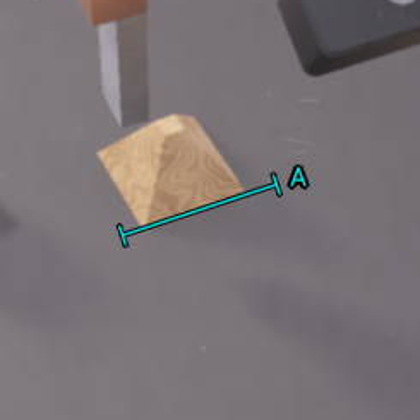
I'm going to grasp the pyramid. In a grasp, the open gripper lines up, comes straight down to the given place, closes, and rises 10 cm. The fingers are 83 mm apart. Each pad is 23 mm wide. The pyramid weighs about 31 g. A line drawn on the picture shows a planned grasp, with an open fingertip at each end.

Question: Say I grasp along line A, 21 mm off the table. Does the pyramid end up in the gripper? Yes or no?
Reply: No
